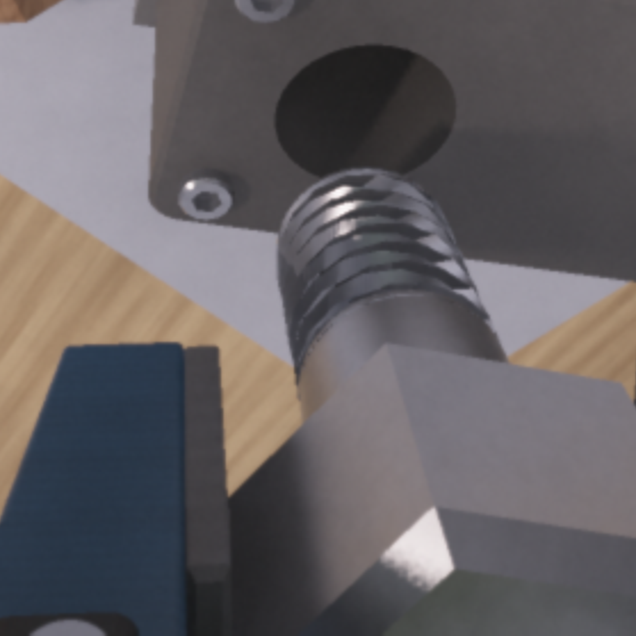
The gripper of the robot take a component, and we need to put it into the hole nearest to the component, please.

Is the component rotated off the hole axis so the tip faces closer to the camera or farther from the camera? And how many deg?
16° farther

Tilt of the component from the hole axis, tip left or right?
left

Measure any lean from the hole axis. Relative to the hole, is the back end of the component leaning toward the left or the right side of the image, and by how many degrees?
Toward the right side, 4 degrees

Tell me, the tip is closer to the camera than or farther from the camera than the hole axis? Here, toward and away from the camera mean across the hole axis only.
farther

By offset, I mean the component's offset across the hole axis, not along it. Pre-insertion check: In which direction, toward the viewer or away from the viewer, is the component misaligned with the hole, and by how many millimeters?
Away from the viewer, 6.0 mm
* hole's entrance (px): (365, 117)
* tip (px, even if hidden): (360, 242)
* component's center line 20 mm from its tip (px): (409, 406)
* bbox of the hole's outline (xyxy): [275, 44, 456, 183]
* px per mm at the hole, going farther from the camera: 7.9

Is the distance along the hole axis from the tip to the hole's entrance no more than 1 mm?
no
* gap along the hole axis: 9.1 mm
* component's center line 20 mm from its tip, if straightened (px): (402, 465)
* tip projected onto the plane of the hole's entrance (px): (346, 167)
